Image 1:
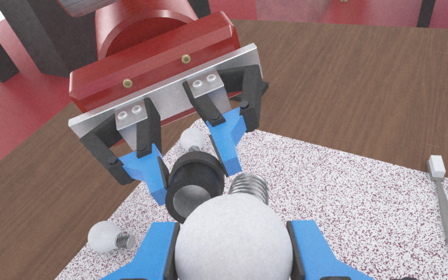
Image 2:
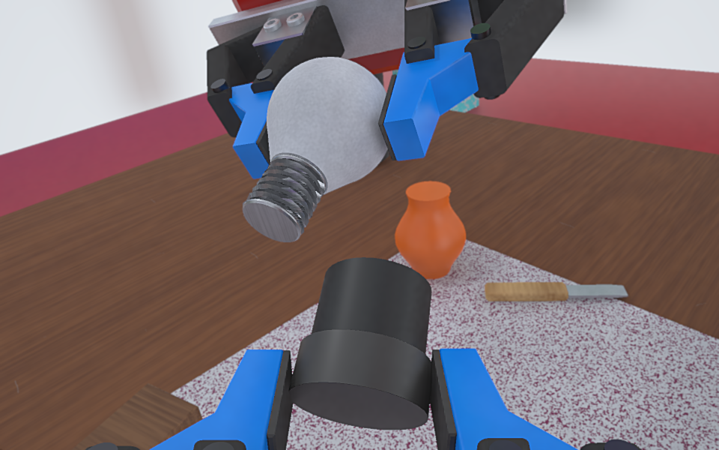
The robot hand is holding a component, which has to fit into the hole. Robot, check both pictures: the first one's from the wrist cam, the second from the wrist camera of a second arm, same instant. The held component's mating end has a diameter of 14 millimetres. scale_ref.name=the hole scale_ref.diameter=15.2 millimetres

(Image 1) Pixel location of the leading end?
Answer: (250,189)

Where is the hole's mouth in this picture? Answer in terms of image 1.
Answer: (192,202)

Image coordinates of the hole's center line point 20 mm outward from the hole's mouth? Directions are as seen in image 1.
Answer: (186,233)

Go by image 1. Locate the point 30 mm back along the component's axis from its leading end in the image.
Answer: (234,248)

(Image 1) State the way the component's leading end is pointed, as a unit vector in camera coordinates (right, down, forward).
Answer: [0.20, -0.39, 0.90]

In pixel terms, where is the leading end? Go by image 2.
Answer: (270,223)

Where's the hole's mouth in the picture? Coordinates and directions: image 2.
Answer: (377,286)

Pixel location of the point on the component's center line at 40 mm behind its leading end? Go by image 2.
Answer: (343,101)

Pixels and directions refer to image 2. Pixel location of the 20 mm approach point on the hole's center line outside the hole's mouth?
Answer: (390,207)

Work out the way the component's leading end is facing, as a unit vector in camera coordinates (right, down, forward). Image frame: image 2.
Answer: [-0.36, 0.76, -0.53]

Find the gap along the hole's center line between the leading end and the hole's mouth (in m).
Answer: 0.0098 m

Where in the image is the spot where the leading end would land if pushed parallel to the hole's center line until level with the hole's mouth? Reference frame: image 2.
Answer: (257,263)

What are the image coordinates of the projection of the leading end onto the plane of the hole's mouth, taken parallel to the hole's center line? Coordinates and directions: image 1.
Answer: (248,176)

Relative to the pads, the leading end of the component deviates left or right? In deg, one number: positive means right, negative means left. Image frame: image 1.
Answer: +11

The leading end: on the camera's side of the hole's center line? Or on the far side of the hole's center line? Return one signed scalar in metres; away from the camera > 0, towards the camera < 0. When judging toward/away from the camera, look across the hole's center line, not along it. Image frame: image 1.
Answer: -0.0125

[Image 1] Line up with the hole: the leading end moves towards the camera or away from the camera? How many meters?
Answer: Away, 0.0125 m

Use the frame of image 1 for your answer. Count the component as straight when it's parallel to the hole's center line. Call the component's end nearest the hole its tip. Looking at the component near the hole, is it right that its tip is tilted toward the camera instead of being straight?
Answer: Yes

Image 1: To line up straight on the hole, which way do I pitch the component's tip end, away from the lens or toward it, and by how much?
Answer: Away from the lens, 5°

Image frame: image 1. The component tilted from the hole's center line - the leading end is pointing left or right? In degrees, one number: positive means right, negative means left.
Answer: +11

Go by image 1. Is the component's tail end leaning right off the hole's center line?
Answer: No
